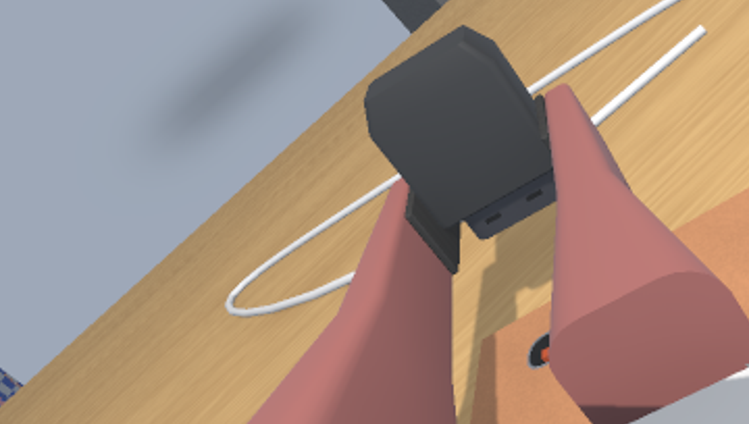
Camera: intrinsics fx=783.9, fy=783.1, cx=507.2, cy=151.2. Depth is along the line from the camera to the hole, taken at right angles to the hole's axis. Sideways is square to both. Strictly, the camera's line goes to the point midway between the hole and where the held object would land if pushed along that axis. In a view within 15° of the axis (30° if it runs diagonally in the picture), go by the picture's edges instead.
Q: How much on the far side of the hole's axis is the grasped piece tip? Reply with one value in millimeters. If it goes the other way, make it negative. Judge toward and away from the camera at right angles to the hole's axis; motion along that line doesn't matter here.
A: 17
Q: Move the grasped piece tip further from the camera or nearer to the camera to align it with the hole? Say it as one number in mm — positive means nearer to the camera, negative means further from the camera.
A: 17
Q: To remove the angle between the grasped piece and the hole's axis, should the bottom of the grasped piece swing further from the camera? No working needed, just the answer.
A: No
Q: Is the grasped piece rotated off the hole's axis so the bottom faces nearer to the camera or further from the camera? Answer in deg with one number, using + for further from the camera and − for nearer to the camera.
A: 4
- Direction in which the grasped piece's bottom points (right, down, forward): [0.53, 0.75, 0.40]
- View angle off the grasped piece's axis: 63°
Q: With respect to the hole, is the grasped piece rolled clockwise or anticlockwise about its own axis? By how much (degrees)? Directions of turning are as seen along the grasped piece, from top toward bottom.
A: 6° anticlockwise
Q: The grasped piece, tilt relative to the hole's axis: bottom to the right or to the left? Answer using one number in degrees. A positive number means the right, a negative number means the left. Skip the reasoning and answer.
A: -5
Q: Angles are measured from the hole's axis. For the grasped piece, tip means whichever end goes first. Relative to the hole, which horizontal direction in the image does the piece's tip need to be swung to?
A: Right
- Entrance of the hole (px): [575, 332]
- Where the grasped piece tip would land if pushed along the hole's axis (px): [577, 271]
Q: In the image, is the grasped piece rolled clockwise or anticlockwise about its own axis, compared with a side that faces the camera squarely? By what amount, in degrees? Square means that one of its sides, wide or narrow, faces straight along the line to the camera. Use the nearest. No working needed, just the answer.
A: 15° clockwise
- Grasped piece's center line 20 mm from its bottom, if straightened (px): [460, 141]
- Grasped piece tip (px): [522, 210]
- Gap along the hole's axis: 19 mm
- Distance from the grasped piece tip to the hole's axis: 19 mm
